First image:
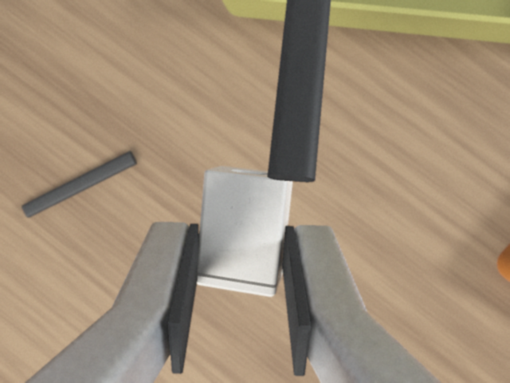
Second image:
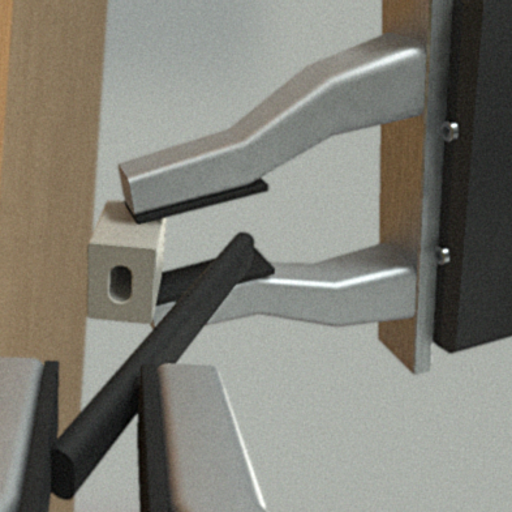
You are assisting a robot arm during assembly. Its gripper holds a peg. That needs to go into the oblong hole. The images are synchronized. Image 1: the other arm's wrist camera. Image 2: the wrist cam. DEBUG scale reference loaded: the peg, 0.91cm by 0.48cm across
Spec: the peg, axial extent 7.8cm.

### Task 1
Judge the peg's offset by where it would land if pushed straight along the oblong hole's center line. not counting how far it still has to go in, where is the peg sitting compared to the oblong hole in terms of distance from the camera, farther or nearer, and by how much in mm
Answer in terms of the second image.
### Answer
nearer, 14.1 mm
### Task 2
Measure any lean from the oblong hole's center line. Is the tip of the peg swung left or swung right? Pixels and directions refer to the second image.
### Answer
It's swung right.
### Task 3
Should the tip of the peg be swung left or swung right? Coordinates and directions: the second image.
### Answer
It should be swung left.
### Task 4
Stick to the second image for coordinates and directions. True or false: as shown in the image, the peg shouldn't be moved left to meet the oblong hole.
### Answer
False
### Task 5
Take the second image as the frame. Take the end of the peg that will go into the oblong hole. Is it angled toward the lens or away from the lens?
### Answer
Toward the lens
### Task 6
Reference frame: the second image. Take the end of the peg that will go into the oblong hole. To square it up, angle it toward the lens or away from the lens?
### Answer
Away from the lens
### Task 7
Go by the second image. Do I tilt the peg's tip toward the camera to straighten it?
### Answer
No.
